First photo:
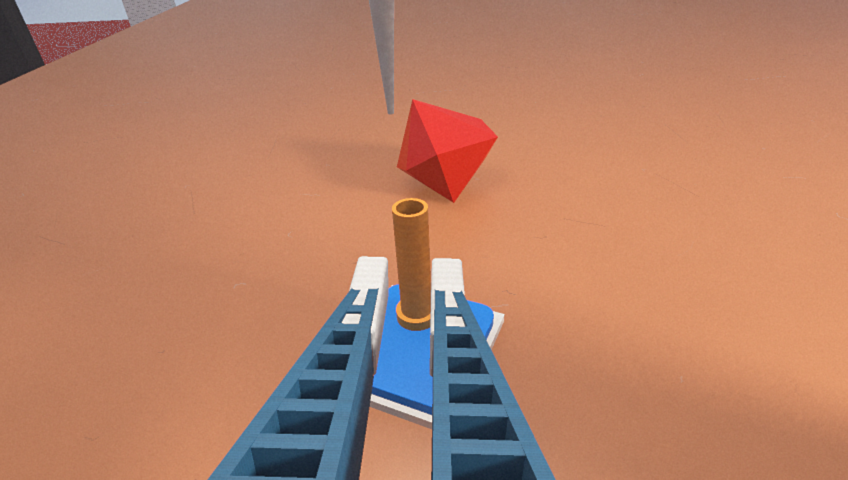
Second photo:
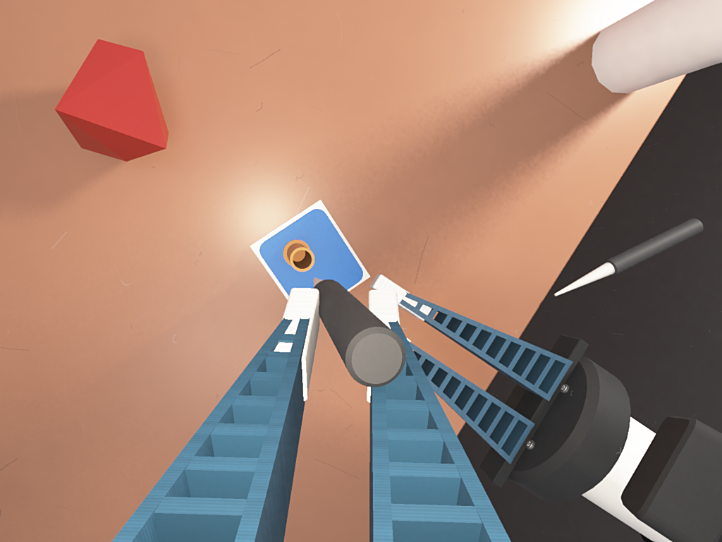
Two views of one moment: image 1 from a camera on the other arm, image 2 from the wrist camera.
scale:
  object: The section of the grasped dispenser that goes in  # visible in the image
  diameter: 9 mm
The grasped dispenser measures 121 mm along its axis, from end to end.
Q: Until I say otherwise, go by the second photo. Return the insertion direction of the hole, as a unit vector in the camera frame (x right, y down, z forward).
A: [-0.18, -0.11, 0.98]
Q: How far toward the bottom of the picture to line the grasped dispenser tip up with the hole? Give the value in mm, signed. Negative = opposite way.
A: -6
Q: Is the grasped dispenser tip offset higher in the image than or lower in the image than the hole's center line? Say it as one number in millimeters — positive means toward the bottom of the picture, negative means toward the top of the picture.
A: +6
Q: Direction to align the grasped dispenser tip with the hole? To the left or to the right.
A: left
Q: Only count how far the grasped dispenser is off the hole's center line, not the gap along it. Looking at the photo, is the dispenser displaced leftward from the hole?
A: No
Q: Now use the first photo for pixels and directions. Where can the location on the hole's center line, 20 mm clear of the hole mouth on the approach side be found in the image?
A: (406, 153)
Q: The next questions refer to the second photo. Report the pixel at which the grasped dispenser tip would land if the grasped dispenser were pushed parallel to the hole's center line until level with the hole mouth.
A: (308, 271)
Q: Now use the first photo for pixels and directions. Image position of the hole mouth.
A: (409, 207)
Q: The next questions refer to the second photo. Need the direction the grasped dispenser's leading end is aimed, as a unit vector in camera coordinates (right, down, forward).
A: [-0.18, -0.11, 0.98]
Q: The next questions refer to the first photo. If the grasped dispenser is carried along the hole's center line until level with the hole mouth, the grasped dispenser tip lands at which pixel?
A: (399, 217)
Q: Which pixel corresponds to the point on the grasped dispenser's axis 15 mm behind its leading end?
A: (386, 60)
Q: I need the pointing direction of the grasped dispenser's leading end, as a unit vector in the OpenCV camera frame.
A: [0.04, 0.82, 0.57]
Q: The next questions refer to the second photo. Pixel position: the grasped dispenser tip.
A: (315, 279)
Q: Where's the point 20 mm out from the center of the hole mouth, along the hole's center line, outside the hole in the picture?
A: (305, 262)
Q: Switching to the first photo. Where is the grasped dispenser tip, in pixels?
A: (390, 113)
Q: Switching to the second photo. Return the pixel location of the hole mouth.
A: (302, 259)
